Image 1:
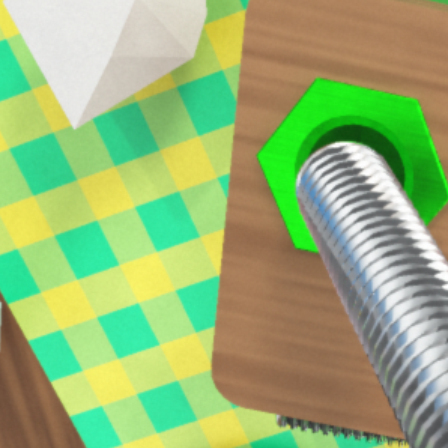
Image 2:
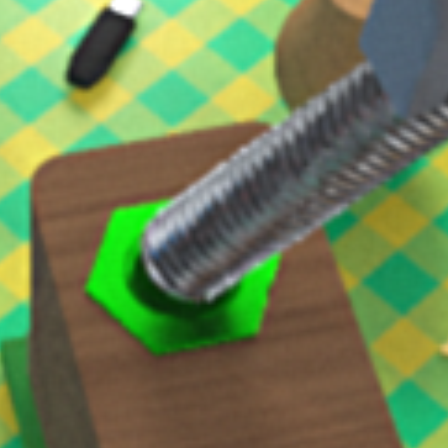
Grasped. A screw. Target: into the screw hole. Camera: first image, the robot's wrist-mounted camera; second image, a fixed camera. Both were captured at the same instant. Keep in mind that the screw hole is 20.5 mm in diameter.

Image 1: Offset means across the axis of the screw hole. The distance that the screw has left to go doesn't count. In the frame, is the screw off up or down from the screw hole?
down
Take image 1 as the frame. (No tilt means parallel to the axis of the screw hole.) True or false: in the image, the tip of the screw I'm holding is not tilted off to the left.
False
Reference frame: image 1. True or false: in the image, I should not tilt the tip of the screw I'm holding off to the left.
True
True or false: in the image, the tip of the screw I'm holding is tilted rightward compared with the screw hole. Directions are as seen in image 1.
False
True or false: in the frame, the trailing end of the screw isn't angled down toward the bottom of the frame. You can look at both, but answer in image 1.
False
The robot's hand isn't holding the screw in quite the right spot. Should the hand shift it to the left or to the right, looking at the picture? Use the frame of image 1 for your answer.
It should shift it to the right.
